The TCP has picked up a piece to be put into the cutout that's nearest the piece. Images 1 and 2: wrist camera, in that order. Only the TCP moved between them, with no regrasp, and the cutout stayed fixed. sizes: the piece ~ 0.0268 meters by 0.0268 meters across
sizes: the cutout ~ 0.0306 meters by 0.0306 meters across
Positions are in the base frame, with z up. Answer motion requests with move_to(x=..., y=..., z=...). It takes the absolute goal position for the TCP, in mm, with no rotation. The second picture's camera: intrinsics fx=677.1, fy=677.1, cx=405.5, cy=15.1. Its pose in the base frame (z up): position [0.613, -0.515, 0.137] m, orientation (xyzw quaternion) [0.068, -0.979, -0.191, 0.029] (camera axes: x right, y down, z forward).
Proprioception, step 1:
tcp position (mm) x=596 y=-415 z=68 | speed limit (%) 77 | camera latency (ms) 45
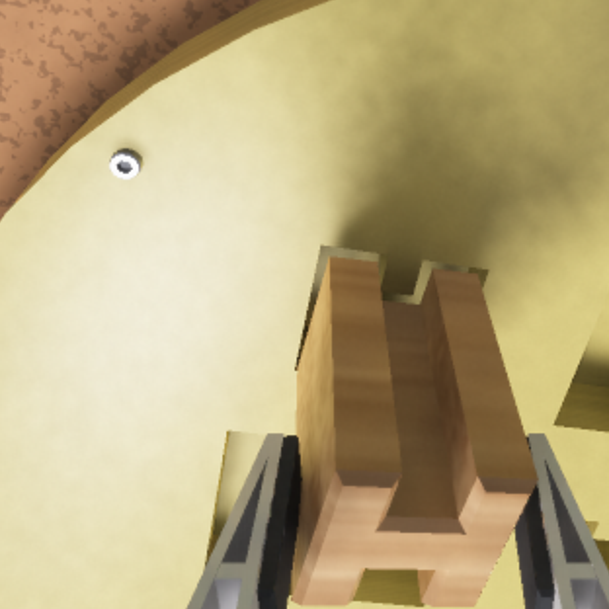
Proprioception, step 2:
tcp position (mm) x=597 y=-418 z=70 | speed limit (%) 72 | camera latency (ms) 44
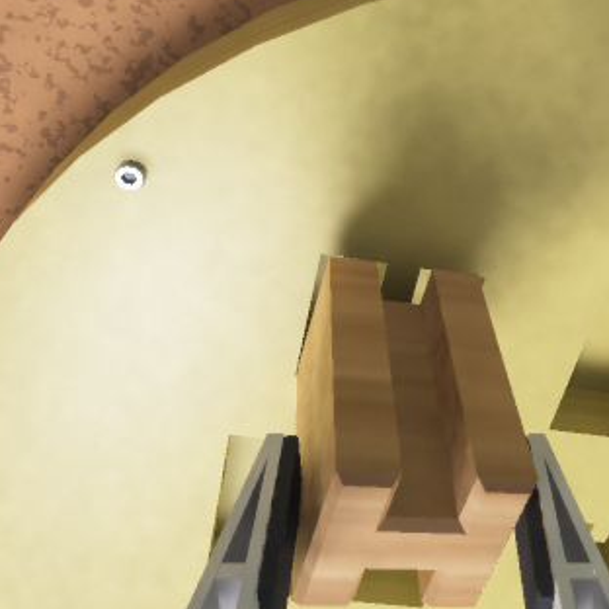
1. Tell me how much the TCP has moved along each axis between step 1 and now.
x=1 y=-3 z=2
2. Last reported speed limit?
72%
